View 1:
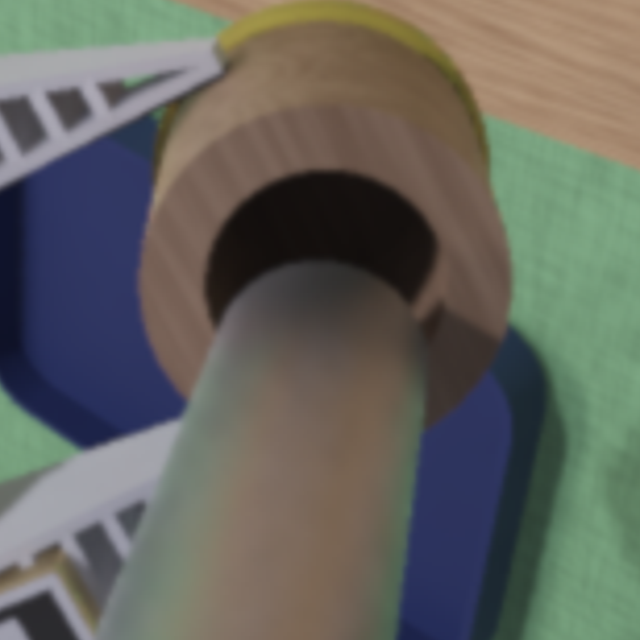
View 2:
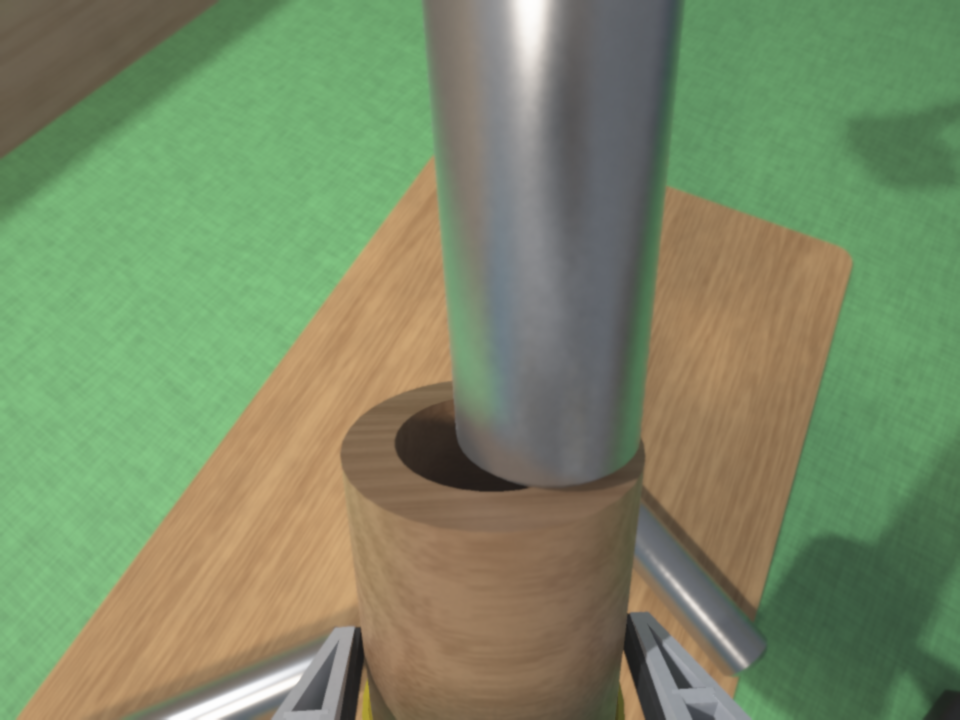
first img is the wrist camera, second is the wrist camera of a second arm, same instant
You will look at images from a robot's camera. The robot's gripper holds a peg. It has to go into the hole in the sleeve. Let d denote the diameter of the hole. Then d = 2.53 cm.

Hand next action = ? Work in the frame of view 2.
Tilt the peg's tail end 5° further from the camera, pivoting on its tip. Move the peg 7 mm to the left and 3 mm further from the camera. Then push it straight in.
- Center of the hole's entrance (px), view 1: [325, 285]
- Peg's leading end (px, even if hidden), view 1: [322, 357]
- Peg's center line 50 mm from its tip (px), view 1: [271, 551]
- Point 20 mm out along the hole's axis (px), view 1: [328, 348]
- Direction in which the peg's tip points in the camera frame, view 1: [0.15, -0.32, 0.93]
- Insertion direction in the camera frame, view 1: [0.06, -0.32, 0.95]
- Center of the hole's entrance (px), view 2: [491, 435]
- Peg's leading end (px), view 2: [546, 440]
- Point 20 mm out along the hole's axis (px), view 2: [491, 285]
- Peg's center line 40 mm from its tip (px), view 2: [549, 78]
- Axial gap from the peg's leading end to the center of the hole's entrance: 1 mm
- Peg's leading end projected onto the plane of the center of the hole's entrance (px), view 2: [546, 447]
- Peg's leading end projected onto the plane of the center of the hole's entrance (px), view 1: [322, 353]

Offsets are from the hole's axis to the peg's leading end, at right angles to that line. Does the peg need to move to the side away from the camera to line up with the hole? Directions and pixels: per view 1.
No

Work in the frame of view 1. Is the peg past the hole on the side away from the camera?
Yes
